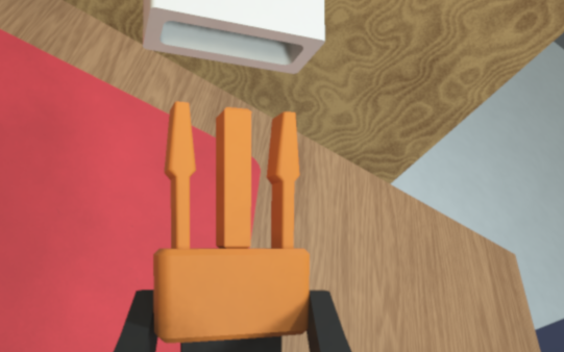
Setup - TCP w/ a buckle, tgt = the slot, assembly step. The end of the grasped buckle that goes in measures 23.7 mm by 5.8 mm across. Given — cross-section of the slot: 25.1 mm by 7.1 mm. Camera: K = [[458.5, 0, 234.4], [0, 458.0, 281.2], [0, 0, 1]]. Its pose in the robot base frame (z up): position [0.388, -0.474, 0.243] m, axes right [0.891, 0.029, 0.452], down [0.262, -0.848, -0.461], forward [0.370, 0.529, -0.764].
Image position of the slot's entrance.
(232, 44)
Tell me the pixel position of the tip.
(233, 111)
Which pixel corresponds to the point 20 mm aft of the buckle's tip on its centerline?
(232, 227)
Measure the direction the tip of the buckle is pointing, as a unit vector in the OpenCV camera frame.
[0.00, -1.00, -0.09]
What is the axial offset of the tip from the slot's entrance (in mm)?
12
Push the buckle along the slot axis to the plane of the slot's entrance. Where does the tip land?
(233, 43)
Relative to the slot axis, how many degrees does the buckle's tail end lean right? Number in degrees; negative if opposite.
0
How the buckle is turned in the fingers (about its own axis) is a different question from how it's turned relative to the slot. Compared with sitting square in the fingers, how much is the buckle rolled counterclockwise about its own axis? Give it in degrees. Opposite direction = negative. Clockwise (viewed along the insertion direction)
-17
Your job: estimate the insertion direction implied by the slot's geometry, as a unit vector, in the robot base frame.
[-0.24, 0.87, 0.42]
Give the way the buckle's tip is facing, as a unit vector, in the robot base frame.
[-0.29, 0.80, 0.53]
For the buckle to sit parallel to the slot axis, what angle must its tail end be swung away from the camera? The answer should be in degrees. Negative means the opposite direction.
-8
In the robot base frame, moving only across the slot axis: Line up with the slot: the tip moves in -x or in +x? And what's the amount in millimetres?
0 mm
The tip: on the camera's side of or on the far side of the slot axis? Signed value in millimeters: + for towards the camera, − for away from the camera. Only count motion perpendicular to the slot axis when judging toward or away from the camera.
0
